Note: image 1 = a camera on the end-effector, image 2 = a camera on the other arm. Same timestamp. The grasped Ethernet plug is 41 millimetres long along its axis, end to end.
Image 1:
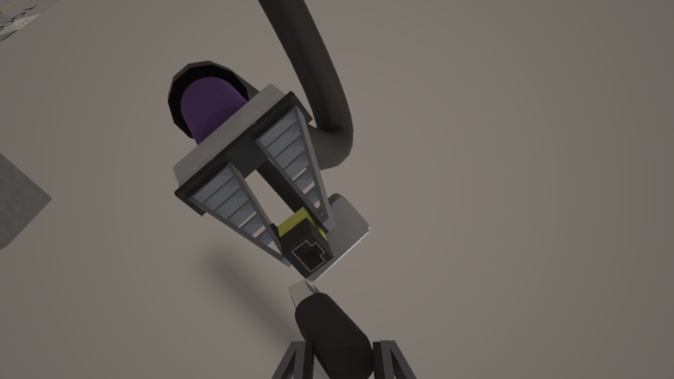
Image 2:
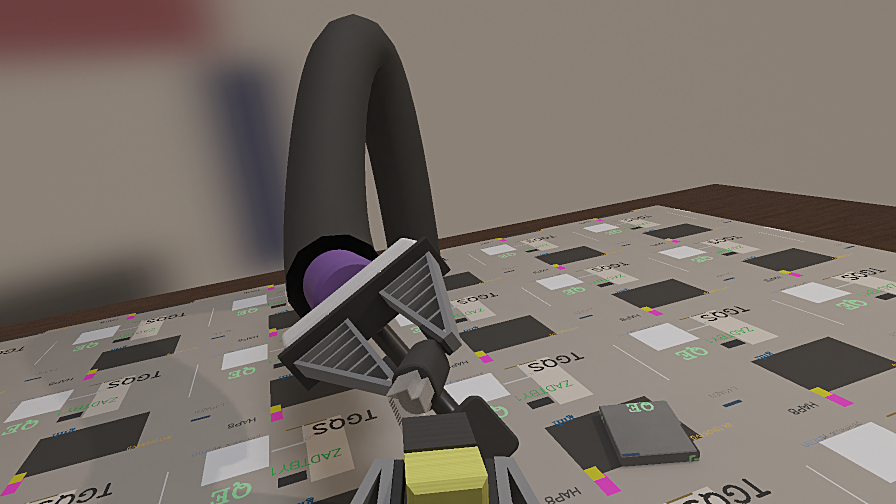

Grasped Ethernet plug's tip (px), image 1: (301, 297)
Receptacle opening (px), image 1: (308, 256)
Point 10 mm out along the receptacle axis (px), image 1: (312, 268)
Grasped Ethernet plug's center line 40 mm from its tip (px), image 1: (349, 359)
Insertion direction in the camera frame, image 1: [-0.20, -0.32, 0.93]
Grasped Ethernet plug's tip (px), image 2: (404, 411)
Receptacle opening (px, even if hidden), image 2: (435, 445)
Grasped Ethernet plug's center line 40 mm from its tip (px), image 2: (429, 362)
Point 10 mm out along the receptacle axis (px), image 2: (431, 426)
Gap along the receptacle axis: 24 mm
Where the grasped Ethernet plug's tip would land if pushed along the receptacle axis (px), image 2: (407, 452)
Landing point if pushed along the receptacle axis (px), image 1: (294, 264)
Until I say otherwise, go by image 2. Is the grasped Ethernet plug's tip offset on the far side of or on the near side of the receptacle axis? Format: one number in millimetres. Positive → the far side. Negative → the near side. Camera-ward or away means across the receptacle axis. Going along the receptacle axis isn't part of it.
0
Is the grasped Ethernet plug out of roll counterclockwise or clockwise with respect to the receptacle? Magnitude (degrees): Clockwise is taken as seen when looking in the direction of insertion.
Clockwise, 20.2 deg
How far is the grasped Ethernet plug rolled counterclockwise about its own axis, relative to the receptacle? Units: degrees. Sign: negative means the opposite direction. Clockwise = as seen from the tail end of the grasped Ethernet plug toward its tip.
-20.2
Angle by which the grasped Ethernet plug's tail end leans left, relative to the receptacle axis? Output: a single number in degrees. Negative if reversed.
-14.5
